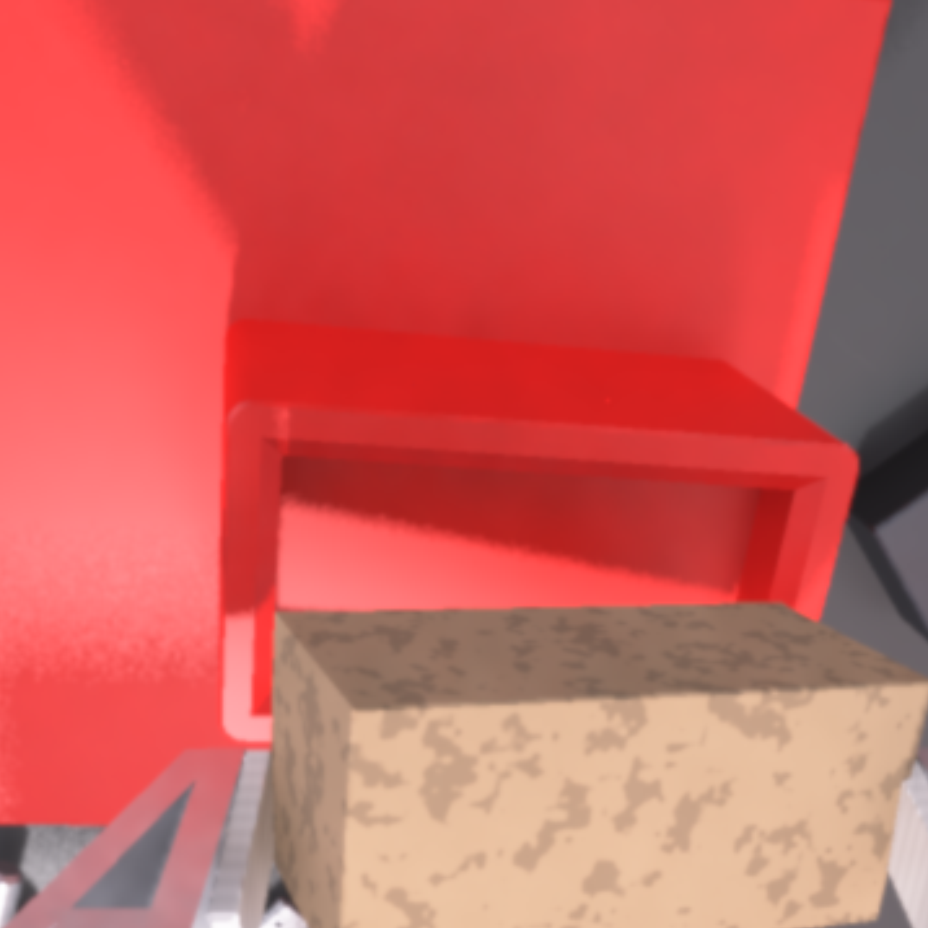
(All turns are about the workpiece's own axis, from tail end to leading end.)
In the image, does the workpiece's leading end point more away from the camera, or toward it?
away

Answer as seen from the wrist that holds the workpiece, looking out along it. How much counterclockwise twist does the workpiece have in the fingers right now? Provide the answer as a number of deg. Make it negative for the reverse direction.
-5

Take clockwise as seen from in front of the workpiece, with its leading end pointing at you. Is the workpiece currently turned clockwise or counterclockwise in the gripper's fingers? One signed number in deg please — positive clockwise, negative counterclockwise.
-5
